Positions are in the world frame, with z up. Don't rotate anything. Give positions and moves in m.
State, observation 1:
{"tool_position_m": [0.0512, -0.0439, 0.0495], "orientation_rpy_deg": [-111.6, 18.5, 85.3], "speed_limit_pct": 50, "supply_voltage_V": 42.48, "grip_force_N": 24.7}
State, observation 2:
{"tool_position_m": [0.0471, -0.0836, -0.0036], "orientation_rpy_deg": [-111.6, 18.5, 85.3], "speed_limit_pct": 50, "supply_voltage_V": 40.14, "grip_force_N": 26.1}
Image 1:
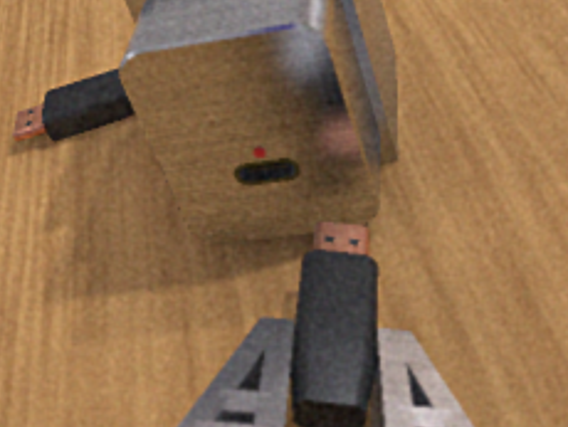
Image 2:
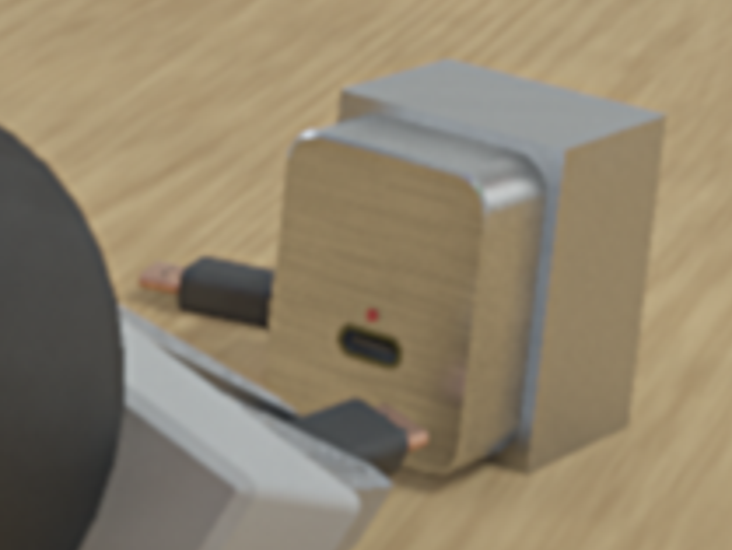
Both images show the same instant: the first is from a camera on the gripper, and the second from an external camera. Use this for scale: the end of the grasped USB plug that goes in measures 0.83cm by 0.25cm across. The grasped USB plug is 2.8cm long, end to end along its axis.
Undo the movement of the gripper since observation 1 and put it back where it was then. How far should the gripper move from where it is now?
[0.0041, 0.0397, 0.0531]
